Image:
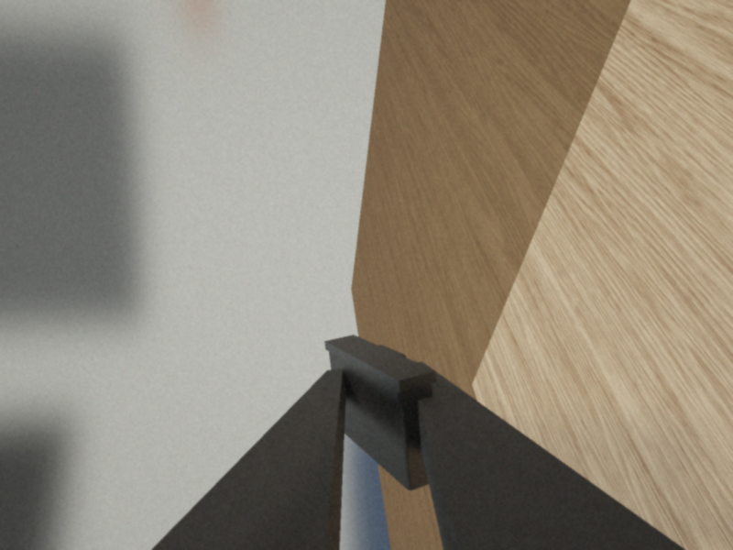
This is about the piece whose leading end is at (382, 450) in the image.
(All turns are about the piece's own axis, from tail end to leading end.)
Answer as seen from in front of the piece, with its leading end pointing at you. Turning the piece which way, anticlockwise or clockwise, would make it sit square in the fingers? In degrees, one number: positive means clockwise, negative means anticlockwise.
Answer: -25.2

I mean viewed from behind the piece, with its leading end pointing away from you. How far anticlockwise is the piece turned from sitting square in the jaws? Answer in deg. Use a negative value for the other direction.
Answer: +25.2
